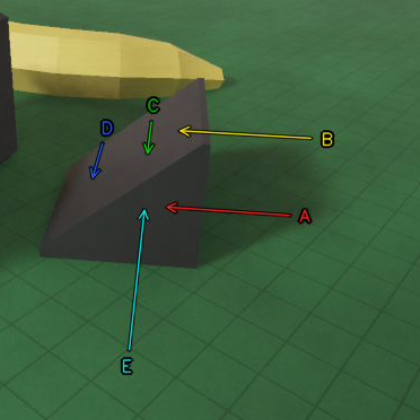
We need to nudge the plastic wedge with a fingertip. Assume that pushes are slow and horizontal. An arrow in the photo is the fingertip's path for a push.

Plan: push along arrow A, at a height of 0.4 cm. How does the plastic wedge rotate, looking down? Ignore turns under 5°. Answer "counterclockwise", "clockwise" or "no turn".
no turn
